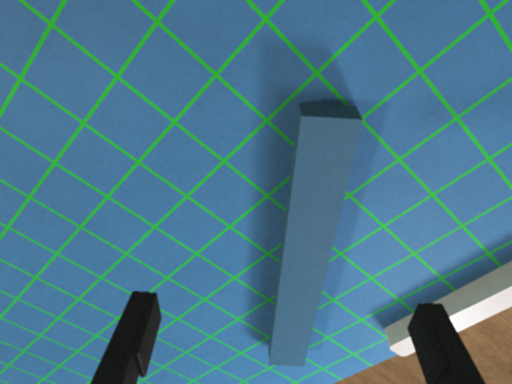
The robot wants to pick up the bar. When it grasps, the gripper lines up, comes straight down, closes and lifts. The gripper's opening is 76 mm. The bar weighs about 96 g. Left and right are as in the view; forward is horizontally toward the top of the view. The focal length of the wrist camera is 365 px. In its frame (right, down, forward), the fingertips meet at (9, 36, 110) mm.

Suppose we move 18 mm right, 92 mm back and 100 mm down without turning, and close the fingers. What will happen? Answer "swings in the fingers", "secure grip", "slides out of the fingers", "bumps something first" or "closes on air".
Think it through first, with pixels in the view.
Open fingertips: (243, 267) and (356, 271)
Their height above the table: 10 mm
Way in: clear.
The fingers overlap it by 6 mm from their tips.
Width at the pads: 28 mm
Once gripped, the pads press on it head-on.
Weight: about 96 g
Center of mass: (302, 266), 1 mm horizontally from the middle of where it's gripped
The pads can hold that.
Answer: secure grip

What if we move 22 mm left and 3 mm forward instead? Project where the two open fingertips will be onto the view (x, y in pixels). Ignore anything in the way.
(84, 297) and (338, 308)
